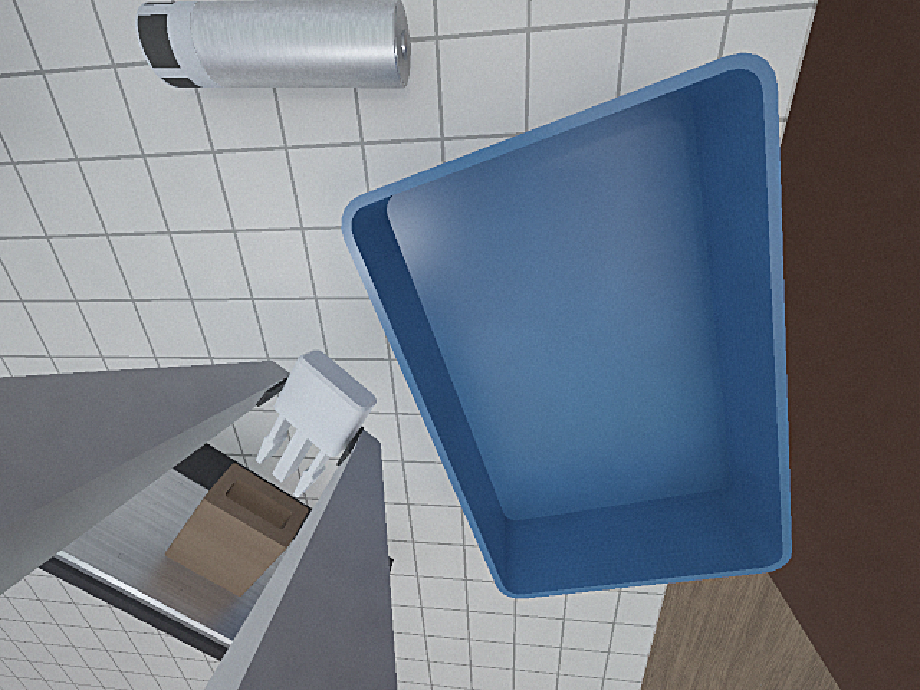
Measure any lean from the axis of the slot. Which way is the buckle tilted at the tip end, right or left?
Right

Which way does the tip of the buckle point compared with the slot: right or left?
Right

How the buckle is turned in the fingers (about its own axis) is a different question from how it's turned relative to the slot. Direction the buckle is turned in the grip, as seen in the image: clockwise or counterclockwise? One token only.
clockwise

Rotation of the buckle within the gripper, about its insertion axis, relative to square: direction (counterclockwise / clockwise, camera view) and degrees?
clockwise, 12°

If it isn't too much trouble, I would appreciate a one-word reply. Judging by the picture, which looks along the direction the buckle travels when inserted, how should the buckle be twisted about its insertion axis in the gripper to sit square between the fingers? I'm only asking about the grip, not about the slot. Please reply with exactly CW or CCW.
CCW

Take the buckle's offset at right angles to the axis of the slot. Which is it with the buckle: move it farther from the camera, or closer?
Move it closer to the camera, 7.5 mm.

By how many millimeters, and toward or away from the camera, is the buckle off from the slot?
7.5 mm away from the camera.

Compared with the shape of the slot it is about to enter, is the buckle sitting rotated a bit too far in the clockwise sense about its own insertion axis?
Yes

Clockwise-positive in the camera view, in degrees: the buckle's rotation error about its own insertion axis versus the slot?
16°
